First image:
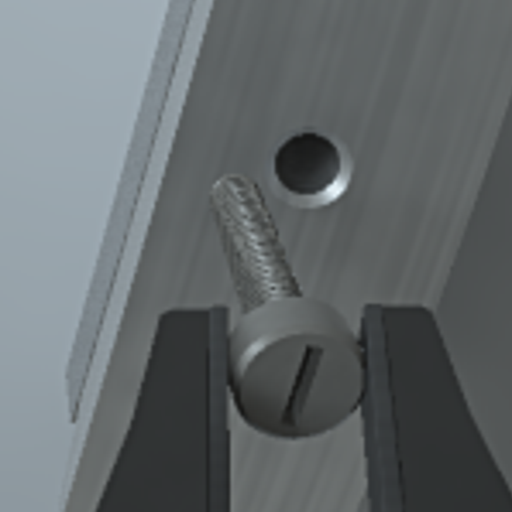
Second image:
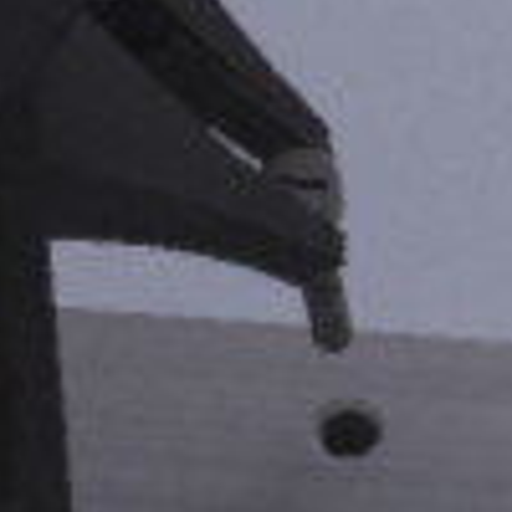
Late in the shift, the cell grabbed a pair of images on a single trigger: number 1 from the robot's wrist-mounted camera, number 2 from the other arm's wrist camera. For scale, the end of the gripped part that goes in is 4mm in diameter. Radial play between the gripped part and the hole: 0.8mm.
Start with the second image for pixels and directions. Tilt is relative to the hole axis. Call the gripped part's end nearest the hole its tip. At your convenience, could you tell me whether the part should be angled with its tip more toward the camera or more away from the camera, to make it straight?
Toward

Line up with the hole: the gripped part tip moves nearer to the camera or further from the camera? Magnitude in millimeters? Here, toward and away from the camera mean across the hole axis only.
Nearer, 6.2 mm

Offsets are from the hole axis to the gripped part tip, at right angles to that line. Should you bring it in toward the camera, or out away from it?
In toward the camera

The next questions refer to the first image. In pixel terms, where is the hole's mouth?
[308, 167]

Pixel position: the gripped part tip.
[234, 196]

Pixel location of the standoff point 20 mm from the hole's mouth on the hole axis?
[330, 264]

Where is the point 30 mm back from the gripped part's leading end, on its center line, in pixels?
[301, 385]

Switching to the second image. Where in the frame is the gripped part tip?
[333, 336]

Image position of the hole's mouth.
[346, 430]

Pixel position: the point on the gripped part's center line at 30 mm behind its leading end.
[298, 184]

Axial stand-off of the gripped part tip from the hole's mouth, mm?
7.2 mm

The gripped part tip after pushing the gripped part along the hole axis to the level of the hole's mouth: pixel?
[341, 375]

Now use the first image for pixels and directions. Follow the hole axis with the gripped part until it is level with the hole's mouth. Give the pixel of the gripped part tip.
[233, 166]
